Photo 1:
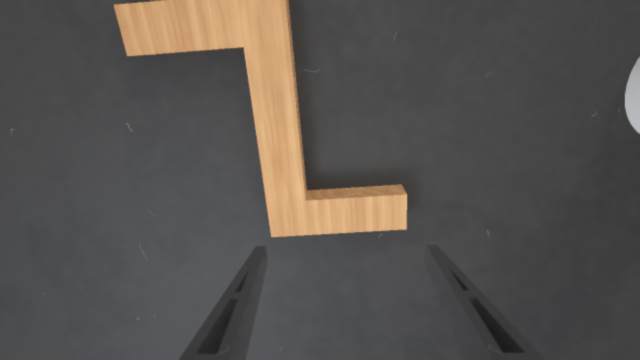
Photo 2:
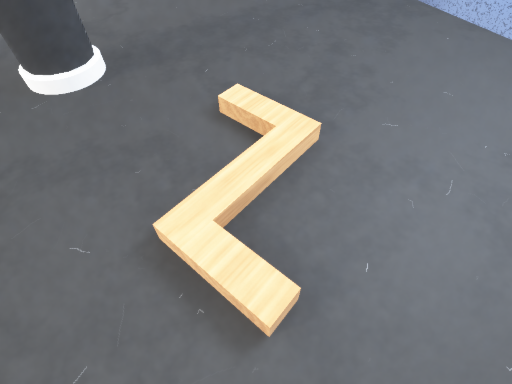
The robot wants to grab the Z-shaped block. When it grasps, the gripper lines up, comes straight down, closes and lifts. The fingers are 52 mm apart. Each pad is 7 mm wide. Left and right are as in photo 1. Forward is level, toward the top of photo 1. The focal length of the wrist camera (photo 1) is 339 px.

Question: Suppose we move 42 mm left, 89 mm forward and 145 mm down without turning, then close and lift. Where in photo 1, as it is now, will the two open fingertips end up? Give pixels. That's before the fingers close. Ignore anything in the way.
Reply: (228, 3) and (310, 1)

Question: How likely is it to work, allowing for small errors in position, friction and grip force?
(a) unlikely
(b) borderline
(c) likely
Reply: a
